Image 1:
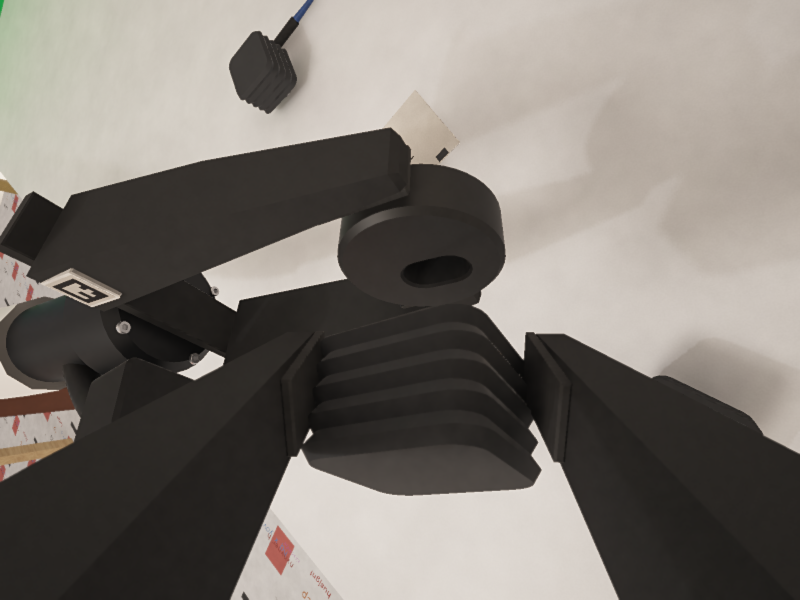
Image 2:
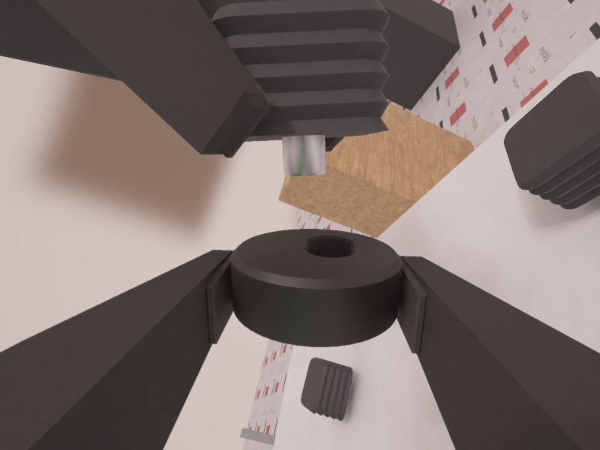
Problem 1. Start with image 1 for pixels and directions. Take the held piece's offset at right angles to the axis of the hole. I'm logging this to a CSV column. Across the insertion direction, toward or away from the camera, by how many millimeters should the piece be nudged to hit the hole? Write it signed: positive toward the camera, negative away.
-8.2
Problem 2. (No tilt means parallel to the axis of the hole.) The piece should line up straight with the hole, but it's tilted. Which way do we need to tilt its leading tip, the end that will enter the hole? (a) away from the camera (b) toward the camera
b
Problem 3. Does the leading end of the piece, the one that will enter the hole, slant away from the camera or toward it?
away
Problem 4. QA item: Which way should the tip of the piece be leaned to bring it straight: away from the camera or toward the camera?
The tip should be leaned 3.7° toward the camera.
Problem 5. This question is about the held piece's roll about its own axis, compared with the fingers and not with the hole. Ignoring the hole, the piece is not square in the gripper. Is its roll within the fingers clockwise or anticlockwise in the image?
Anticlockwise
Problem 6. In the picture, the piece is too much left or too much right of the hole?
Too much left
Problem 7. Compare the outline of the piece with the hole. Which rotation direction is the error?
Counterclockwise
